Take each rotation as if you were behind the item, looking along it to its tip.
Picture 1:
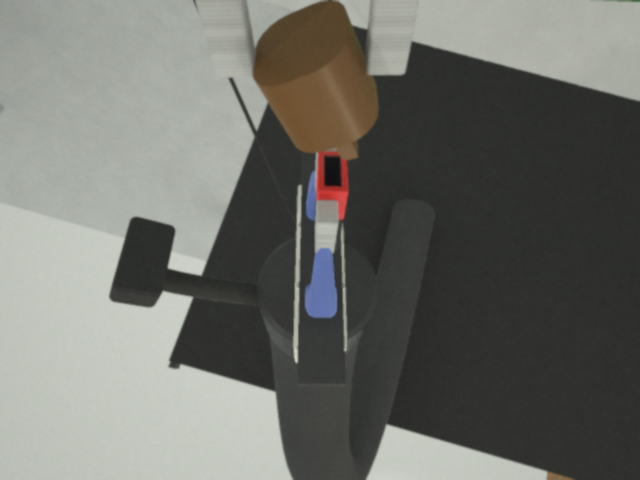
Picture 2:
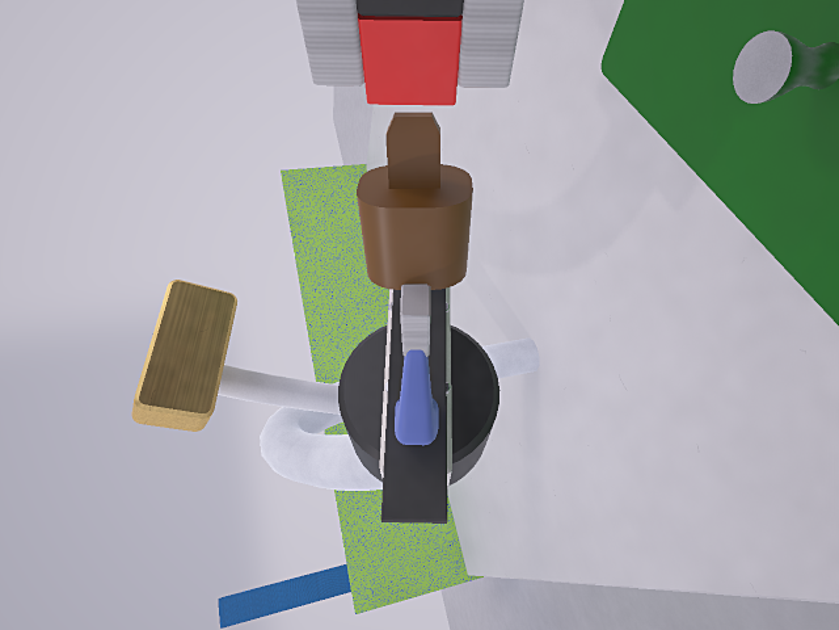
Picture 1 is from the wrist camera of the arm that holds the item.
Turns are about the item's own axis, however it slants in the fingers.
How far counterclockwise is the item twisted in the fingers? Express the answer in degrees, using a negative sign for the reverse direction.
0
